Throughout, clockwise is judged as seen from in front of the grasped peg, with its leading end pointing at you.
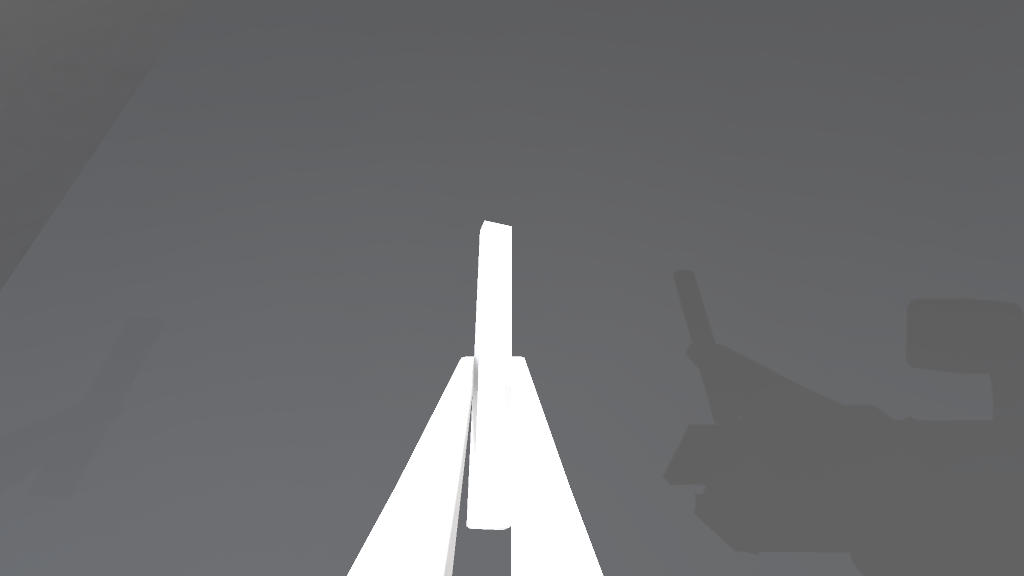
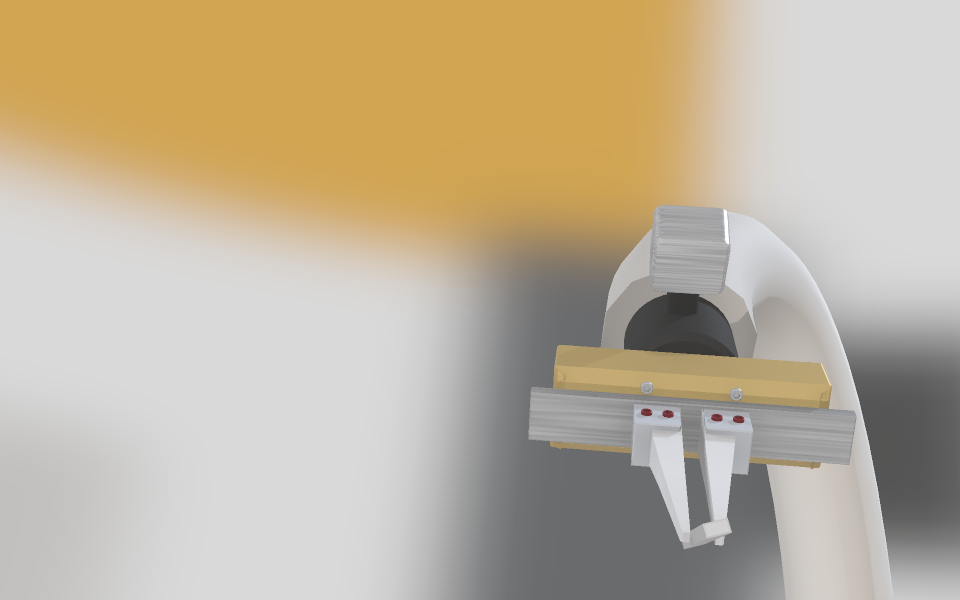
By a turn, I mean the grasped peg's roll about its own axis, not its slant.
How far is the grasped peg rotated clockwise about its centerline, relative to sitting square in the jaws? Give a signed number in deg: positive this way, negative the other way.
-19
